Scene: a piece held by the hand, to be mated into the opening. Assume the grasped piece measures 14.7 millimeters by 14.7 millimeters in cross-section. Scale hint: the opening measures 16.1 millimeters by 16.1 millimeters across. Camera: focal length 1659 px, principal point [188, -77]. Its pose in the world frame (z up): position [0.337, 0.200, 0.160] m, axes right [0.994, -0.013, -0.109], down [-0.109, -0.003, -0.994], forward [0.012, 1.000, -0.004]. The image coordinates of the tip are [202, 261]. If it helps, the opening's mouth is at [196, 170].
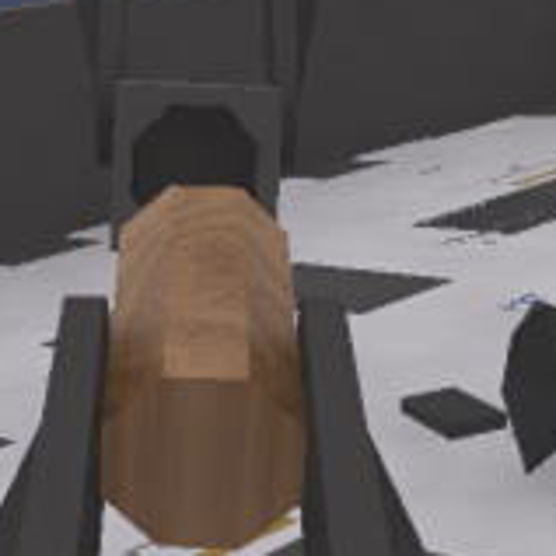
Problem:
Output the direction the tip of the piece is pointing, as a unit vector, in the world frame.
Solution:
[0.06, 0.95, 0.32]

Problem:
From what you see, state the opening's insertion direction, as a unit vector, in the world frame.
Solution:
[0.00, 1.00, -0.08]

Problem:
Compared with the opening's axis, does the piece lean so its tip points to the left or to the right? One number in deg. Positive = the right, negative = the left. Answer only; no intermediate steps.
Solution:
1

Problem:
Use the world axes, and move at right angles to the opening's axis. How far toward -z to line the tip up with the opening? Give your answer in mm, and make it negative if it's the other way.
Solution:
-4

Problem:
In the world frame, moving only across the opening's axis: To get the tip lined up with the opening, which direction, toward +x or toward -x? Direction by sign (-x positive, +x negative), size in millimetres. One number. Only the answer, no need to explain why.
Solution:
0

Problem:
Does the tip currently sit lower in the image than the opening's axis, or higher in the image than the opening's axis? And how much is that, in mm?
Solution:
lower, 4 mm

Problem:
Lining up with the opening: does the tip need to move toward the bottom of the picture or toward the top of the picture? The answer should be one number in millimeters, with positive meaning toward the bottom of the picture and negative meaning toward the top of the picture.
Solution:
-4

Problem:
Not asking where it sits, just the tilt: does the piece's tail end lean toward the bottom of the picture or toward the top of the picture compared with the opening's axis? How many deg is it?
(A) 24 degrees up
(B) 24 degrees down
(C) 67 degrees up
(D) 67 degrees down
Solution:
B

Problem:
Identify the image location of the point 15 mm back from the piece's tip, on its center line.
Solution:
[202, 358]

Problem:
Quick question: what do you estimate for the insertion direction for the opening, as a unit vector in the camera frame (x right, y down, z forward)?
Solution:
[0.00, 0.08, 1.00]

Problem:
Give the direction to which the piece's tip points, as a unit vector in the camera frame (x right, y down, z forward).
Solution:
[0.01, -0.33, 0.95]

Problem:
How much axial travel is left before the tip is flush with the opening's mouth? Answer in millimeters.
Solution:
Hard to tell when looking along the axis: roughly 54 to 76 mm. A look from the side would help.

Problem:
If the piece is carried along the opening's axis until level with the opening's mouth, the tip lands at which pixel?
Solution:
[197, 200]
